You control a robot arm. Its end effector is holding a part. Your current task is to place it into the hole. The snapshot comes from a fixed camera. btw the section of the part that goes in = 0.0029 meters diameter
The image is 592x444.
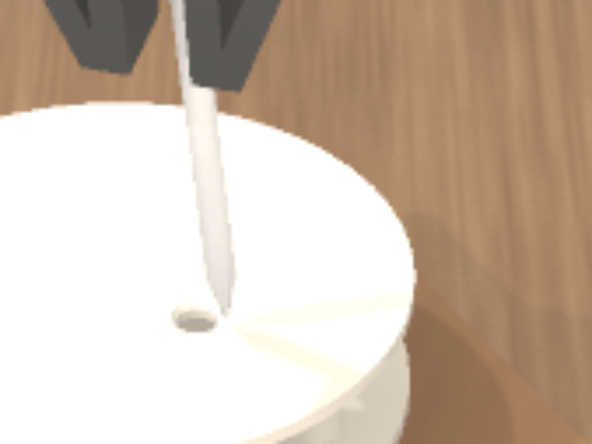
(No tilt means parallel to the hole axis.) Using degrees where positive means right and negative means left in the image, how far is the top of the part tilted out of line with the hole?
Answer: -6°
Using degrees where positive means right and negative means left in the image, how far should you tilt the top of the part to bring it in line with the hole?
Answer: 6°
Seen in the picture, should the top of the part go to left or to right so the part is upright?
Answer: right
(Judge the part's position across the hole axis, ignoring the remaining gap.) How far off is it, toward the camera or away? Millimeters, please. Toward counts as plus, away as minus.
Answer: +1 mm
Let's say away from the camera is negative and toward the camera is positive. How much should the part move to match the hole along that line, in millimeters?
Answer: -1 mm
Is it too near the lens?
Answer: Yes
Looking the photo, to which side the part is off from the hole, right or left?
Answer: Right
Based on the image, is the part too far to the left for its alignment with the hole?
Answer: No
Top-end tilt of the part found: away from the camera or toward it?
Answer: The top end is tilted 8° away from the camera.
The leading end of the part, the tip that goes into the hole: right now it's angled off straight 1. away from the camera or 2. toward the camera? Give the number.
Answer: 2
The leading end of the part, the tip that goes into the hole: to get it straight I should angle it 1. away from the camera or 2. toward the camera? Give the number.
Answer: 1
